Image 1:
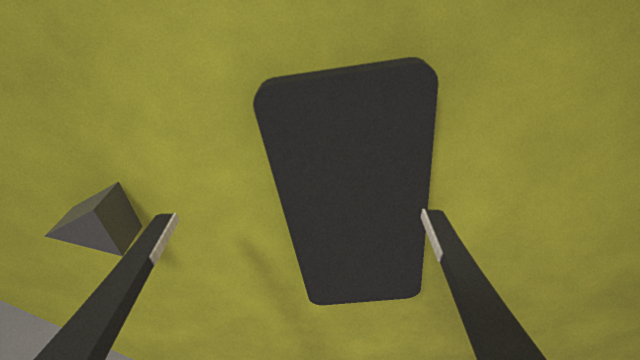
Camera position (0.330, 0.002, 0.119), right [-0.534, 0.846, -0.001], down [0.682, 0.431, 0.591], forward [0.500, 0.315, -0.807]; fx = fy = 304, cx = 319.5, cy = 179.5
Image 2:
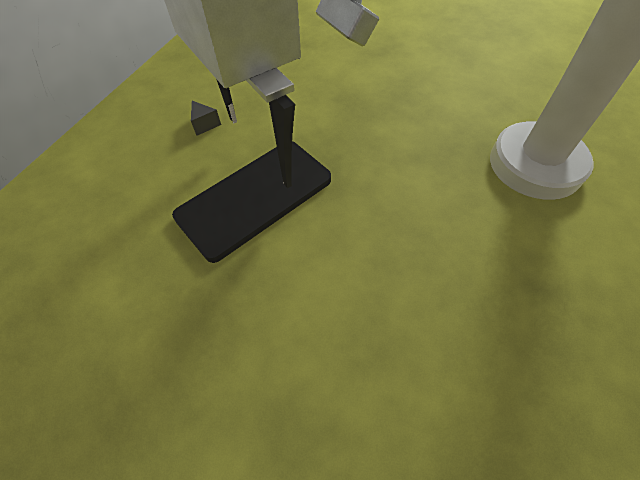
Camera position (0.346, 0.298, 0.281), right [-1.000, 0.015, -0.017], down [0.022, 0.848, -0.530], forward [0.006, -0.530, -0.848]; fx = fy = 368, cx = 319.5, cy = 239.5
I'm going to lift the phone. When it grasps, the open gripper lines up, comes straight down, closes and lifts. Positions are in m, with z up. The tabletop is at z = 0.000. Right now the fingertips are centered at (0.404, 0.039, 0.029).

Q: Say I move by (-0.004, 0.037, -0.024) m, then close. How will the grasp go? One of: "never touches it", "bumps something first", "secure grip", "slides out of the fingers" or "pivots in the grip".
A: secure grip

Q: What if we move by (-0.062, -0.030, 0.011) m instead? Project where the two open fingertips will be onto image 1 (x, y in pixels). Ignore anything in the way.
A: (114, 34) and (526, 25)

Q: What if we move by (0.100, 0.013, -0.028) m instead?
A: (168, 289) and (316, 287)

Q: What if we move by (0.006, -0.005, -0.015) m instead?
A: (176, 197) and (395, 194)

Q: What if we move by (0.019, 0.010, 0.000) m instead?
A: (186, 252) and (406, 249)

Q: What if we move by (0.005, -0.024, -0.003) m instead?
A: (115, 194) and (363, 190)

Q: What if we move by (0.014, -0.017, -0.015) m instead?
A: (143, 199) and (361, 195)

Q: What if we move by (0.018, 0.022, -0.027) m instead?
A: (229, 219) and (414, 216)
